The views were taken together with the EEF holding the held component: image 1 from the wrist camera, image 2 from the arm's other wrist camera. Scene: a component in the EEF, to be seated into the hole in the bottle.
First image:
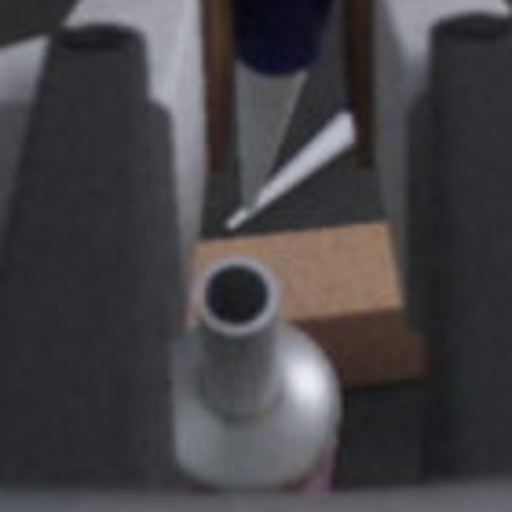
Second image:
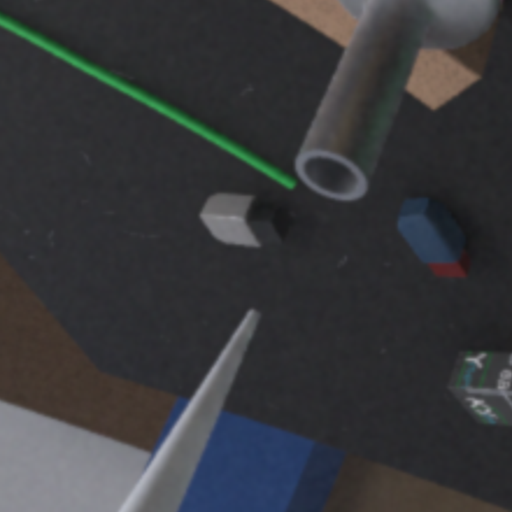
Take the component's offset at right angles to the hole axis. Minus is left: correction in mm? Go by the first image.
-2.4 mm
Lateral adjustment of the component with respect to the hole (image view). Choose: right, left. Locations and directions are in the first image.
Left
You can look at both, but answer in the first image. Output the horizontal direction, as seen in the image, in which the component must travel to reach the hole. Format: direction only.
left
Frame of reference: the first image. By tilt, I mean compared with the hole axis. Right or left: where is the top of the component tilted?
right
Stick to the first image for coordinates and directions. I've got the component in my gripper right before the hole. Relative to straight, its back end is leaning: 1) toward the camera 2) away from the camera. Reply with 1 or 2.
1
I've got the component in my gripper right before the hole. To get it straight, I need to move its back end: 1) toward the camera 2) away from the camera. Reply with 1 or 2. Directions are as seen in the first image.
2
